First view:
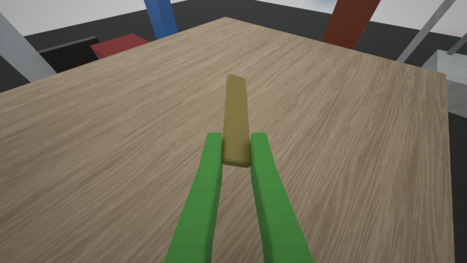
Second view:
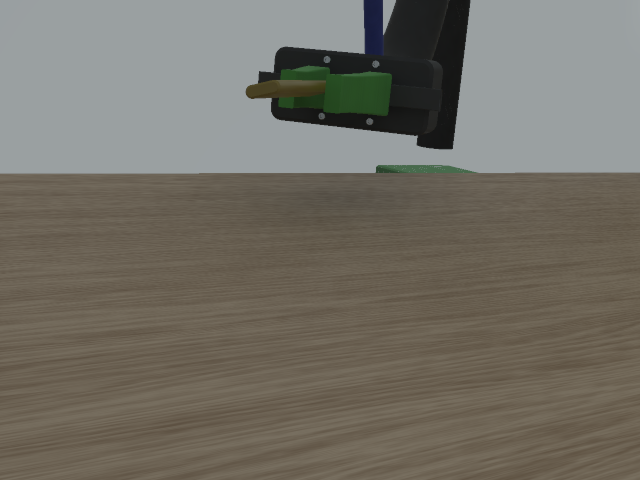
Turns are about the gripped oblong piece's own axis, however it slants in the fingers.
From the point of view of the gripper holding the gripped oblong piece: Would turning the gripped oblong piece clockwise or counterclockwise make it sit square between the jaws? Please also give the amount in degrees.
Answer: 17° counterclockwise
